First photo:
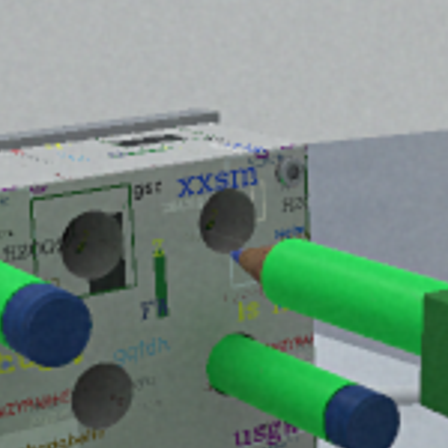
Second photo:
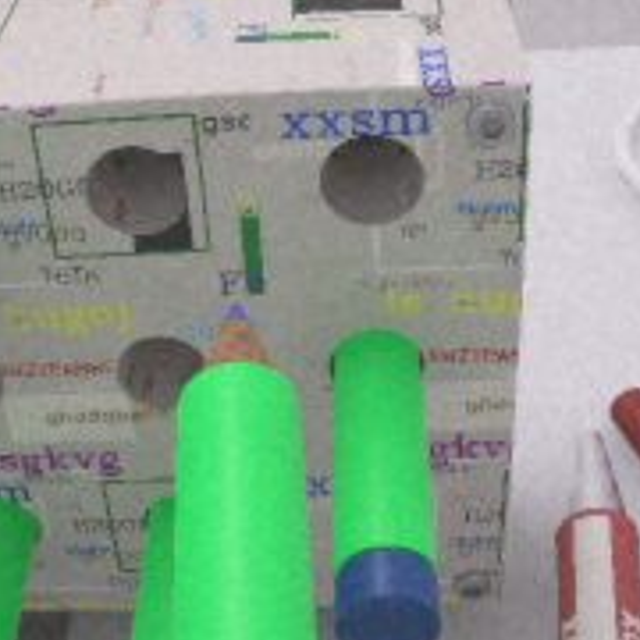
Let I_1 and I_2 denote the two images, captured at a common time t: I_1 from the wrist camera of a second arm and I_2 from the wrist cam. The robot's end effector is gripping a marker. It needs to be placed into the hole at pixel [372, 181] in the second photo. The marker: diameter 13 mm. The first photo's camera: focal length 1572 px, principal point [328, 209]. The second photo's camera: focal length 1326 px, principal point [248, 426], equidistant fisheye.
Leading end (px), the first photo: [233, 254]
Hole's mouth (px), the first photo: [227, 221]
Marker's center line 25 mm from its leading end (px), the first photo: [313, 280]
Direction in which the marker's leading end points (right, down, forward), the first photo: [-0.63, -0.17, 0.76]
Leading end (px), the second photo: [236, 308]
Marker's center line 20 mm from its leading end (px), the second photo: [238, 422]
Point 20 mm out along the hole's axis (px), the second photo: [377, 263]
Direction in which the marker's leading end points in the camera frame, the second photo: [-0.02, -0.67, 0.74]
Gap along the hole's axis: 29.6 mm
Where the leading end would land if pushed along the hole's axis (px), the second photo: [247, 180]
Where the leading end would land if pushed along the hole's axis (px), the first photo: [159, 229]
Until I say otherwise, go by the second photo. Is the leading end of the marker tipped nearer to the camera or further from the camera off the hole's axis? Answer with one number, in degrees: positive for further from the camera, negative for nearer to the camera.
-1
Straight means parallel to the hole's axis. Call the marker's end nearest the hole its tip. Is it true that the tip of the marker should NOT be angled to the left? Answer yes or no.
yes
